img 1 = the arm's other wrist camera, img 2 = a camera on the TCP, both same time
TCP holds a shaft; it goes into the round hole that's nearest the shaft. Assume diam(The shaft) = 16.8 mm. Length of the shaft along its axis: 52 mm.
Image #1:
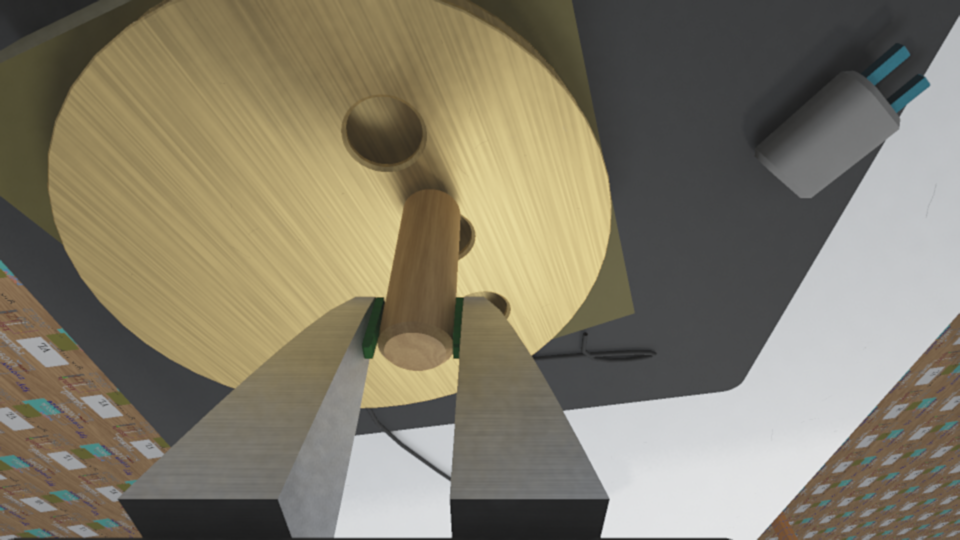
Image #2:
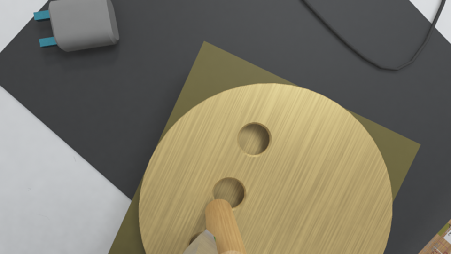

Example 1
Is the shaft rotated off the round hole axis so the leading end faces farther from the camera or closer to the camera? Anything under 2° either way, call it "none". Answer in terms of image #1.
none
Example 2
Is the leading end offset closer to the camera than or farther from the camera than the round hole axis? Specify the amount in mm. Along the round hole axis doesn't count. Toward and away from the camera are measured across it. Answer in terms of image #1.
11.8 mm closer
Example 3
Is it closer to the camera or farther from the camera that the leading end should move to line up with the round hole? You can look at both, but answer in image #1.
Farther
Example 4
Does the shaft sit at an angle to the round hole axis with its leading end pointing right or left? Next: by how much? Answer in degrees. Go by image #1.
7° right
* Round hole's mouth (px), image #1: (440, 238)
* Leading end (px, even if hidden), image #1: (432, 210)
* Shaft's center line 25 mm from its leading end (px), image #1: (425, 267)
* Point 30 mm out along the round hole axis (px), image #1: (447, 308)
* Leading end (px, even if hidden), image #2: (218, 210)
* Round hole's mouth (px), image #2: (229, 194)
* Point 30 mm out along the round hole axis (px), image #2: (232, 214)
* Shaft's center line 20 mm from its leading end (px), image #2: (221, 228)
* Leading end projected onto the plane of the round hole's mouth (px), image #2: (218, 209)
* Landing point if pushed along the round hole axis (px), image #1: (432, 208)
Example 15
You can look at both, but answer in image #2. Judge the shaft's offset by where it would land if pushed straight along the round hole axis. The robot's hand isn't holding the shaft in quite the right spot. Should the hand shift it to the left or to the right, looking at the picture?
It should shift it to the right.
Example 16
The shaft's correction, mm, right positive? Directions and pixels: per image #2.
7.7 mm
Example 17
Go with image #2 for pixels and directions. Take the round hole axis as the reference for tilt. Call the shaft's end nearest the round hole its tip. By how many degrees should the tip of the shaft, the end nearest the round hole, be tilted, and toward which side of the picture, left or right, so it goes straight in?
5° to the right
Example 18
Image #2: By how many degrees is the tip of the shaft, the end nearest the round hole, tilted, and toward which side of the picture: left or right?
5° to the left
